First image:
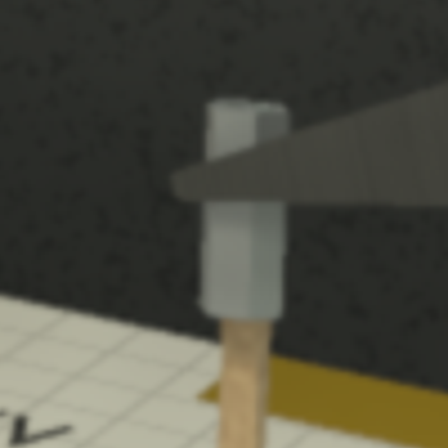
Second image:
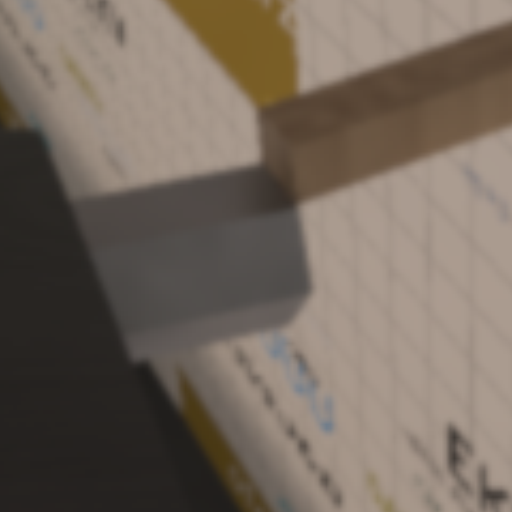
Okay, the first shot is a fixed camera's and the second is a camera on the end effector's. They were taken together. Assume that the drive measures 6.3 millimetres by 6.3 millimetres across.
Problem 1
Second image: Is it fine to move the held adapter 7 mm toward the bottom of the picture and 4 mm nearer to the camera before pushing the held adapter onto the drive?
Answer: No. That move goes the wrong way. Tilt the held adapter's tail end 8 degrees toward the bottom of the picture and 3 degrees further from the camera, pivoting on its leading end. Roll it 30 degrees anticlockwise, as seen from its tail end. Shift the held adapter 7 mm toward the top of the picture and 4 mm nearer to the camera. Then guide it straight on.
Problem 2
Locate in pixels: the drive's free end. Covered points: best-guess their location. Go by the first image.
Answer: (247, 304)
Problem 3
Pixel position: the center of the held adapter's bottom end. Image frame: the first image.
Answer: (240, 313)
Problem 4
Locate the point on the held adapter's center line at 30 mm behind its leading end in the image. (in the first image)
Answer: (247, 129)
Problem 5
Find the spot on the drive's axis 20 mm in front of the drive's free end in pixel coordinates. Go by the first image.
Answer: (252, 187)
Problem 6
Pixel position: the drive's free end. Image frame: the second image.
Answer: (276, 157)
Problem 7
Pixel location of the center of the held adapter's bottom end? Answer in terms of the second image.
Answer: (279, 243)
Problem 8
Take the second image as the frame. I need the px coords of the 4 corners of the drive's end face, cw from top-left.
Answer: (255, 106), (291, 145), (297, 208), (261, 168)
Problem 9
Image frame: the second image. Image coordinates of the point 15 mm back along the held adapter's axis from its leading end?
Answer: (110, 279)
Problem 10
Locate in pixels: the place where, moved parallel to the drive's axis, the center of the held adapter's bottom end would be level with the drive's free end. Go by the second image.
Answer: (290, 239)
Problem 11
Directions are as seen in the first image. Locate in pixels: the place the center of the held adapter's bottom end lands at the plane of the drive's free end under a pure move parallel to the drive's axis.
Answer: (239, 319)
